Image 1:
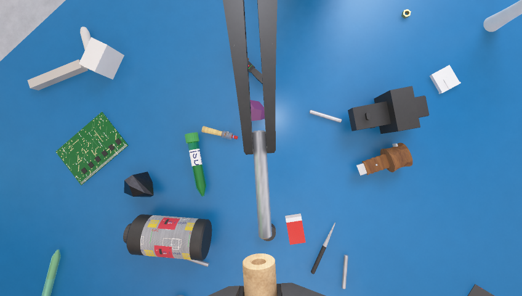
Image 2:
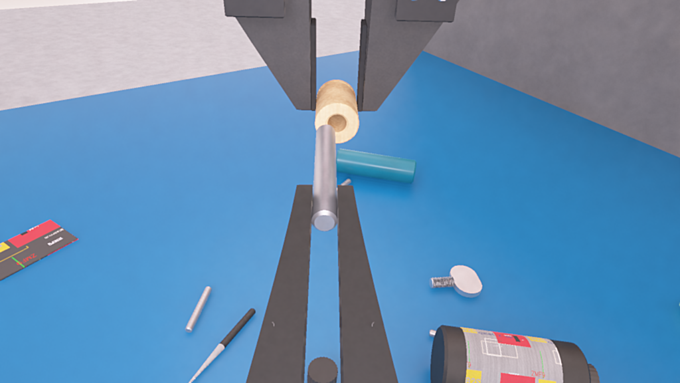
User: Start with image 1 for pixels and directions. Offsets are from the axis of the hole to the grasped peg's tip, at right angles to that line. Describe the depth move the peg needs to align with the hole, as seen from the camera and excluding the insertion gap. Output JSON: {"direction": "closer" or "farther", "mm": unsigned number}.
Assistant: {"direction": "farther", "mm": 2.6}
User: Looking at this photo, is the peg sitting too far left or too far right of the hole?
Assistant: It's sitting too far right.
